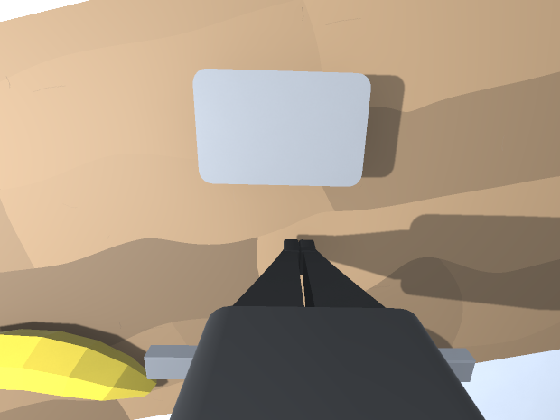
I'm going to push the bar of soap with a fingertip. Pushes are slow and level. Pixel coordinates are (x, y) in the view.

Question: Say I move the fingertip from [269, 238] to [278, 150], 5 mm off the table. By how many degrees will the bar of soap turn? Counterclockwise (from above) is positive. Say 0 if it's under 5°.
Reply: 0

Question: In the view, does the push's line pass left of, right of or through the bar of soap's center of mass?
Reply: Through it

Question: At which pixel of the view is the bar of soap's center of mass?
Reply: [281, 130]

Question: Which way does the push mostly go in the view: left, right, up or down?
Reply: up
